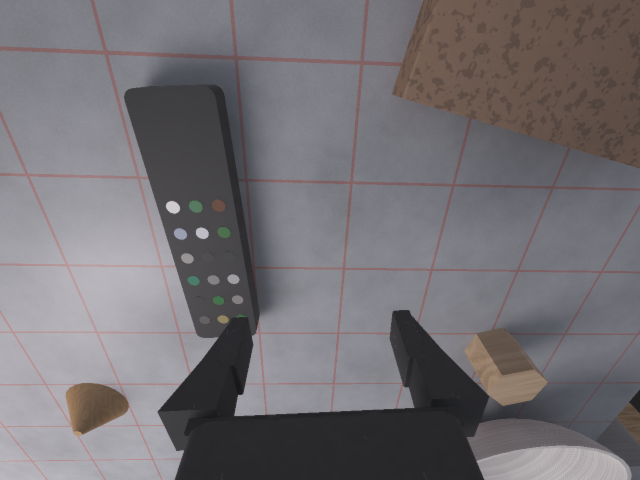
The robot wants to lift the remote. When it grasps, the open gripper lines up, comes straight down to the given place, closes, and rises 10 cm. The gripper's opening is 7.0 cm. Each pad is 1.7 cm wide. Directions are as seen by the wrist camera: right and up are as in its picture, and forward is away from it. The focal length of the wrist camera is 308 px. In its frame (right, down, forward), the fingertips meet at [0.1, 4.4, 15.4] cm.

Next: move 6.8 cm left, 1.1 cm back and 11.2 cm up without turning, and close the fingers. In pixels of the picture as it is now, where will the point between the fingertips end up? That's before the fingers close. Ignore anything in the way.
[174, 93]

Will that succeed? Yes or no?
Yes
